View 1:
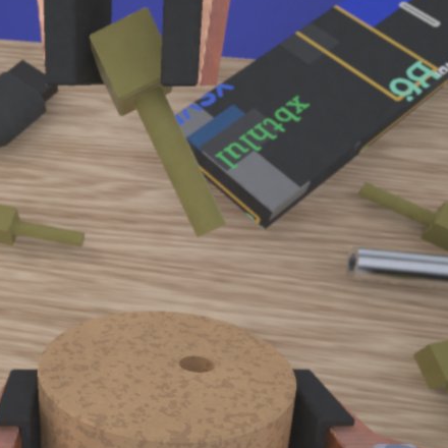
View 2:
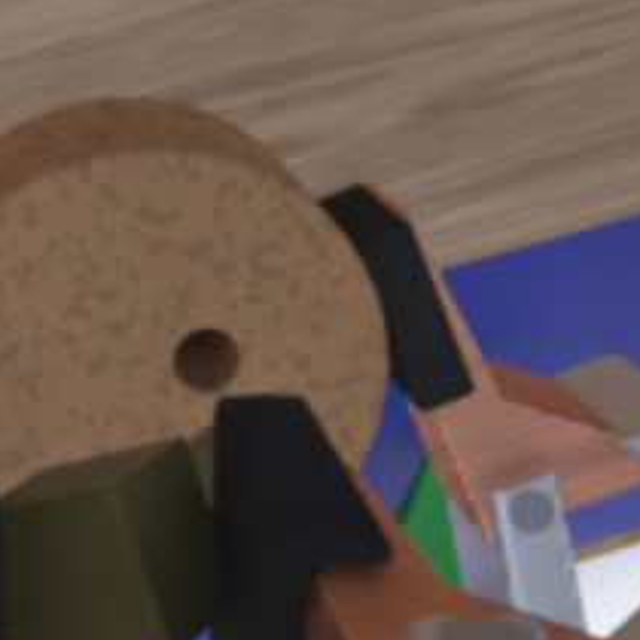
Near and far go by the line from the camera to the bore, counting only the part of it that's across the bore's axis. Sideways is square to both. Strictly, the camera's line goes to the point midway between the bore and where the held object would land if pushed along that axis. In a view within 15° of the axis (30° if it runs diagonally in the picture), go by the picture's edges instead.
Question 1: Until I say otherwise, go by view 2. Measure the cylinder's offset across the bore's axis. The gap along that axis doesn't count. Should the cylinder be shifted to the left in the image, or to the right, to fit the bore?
It should be shifted to the left.
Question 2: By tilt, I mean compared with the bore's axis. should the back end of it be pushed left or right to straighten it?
right
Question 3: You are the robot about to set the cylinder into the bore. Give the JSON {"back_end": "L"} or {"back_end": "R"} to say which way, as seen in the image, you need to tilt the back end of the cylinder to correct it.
{"back_end": "R"}
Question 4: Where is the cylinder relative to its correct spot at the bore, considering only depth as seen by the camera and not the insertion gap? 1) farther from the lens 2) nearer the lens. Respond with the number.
2
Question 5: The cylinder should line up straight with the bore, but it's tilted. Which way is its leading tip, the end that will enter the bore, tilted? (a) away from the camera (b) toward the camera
a
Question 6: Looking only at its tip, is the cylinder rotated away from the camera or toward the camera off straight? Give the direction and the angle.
Away from the camera, 22°
